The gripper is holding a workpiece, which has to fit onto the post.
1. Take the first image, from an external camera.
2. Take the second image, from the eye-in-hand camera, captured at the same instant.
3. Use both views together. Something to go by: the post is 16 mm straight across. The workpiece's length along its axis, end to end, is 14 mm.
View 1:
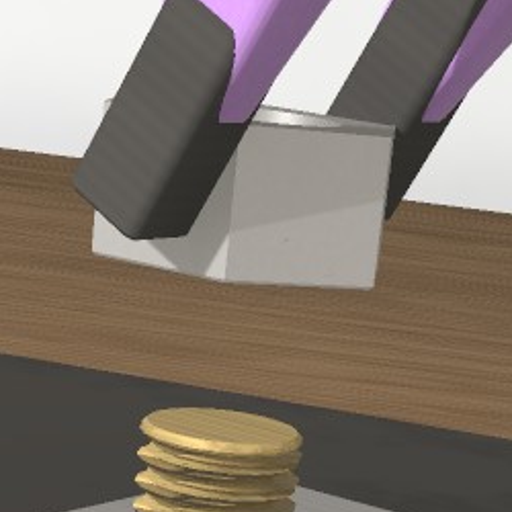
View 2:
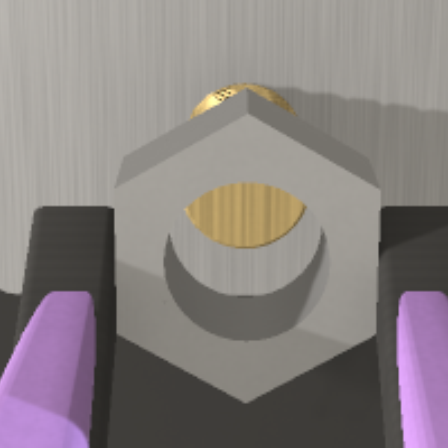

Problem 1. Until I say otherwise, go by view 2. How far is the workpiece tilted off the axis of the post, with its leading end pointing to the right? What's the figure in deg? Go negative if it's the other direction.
0

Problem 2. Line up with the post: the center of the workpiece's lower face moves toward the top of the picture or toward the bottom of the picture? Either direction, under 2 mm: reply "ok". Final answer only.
ok

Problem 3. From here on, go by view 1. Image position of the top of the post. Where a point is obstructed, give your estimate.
(222, 425)

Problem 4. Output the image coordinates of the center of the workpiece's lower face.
(239, 262)

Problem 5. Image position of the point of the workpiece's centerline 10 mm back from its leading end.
(250, 153)

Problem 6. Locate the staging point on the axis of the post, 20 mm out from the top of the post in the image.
(244, 215)

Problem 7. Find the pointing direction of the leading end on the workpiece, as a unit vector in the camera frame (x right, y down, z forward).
[-0.12, 0.95, 0.29]

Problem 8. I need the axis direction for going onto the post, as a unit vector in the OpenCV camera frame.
[-0.12, 0.95, 0.29]

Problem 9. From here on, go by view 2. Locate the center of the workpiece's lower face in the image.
(245, 224)

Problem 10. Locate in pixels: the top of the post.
(245, 187)

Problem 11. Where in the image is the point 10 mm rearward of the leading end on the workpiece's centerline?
(246, 252)

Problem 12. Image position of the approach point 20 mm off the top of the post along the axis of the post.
(245, 236)

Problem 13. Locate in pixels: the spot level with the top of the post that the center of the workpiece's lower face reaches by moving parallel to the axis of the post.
(245, 187)

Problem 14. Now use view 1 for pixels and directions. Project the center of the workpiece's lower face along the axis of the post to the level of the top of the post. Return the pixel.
(222, 425)

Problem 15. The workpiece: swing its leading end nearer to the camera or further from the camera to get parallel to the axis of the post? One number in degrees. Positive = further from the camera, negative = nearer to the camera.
0

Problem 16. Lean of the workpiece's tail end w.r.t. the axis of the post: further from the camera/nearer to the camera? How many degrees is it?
0°
